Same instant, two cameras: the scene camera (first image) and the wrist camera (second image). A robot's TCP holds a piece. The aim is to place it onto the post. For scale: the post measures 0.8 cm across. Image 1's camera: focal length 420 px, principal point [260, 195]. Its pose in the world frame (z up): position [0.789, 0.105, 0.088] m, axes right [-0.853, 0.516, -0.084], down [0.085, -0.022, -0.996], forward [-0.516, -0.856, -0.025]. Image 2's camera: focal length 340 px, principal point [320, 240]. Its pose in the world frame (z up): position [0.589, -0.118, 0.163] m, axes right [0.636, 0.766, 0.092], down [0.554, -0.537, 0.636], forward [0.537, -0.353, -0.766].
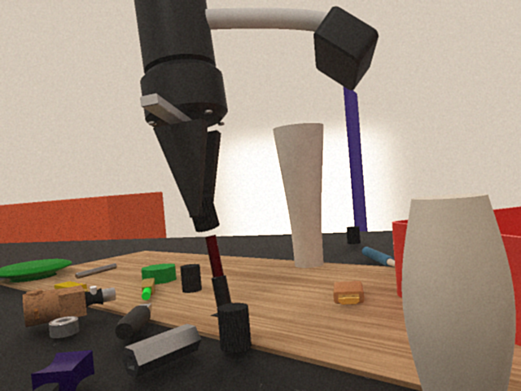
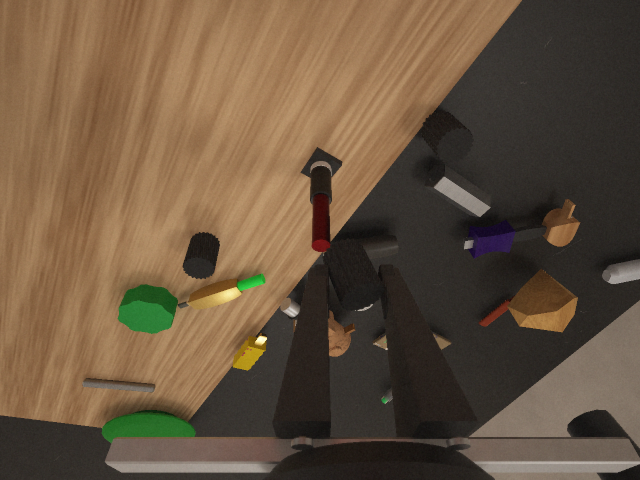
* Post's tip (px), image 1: [210, 235]
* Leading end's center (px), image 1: [207, 227]
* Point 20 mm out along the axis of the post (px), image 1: [204, 208]
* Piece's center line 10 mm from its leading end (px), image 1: [203, 214]
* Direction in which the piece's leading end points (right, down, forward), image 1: [0.24, 0.95, 0.21]
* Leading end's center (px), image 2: [342, 253]
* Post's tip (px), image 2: [321, 246]
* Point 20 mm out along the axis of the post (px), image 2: [321, 285]
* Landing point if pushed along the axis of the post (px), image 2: [342, 243]
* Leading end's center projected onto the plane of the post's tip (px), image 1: [209, 235]

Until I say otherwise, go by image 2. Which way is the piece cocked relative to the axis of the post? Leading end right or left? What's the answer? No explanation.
Left

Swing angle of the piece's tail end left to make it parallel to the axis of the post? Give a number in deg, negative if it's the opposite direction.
17.2

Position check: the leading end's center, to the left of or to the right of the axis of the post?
Right

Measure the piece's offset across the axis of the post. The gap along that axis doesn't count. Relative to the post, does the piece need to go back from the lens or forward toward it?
Back from the lens, 1.4 mm.

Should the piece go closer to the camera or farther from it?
Farther

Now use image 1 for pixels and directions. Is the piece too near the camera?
Yes
